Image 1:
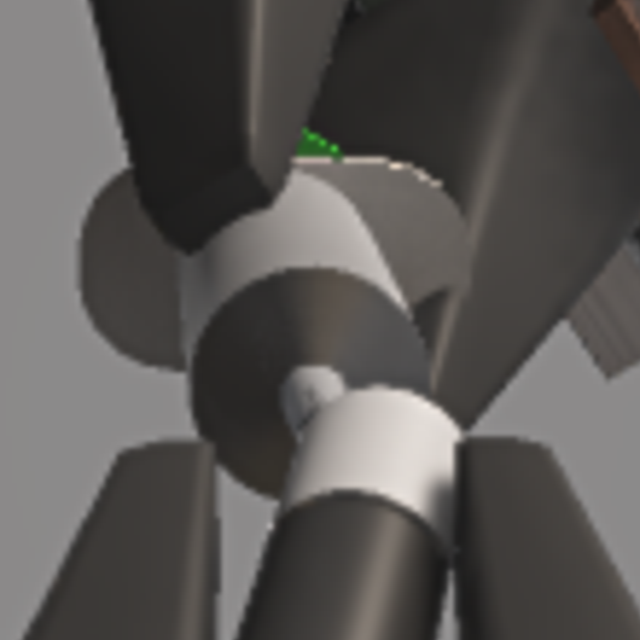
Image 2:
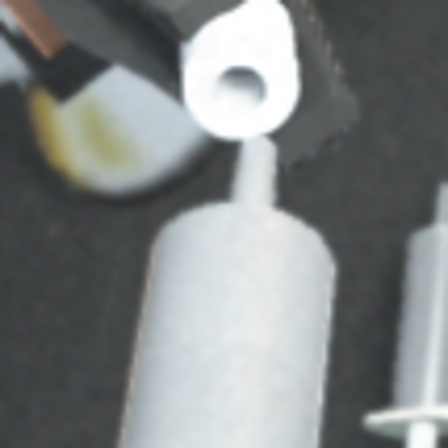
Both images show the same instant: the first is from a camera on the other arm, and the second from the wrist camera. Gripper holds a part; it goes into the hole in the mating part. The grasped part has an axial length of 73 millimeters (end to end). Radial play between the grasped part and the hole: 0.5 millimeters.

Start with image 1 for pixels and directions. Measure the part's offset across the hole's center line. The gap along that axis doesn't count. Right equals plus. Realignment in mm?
3.6 mm
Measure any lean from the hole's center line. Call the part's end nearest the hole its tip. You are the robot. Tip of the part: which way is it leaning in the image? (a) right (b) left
a
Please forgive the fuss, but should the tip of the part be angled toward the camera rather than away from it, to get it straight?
No
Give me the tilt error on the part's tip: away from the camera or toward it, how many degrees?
Toward the camera, 19°
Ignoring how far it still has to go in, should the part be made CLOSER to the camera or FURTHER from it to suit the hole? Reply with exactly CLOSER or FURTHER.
CLOSER
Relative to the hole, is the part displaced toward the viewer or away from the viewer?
Away from the viewer
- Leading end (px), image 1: [324, 435]
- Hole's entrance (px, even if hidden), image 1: [384, 462]
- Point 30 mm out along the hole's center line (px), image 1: [446, 229]
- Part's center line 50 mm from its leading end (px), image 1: [280, 281]
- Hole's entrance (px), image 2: [240, 90]
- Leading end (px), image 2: [258, 149]
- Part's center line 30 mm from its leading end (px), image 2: [220, 433]
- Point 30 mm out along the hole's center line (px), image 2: [249, 265]
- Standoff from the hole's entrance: 3.9 mm
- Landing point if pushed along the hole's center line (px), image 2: [257, 129]
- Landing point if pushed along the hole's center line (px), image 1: [314, 469]
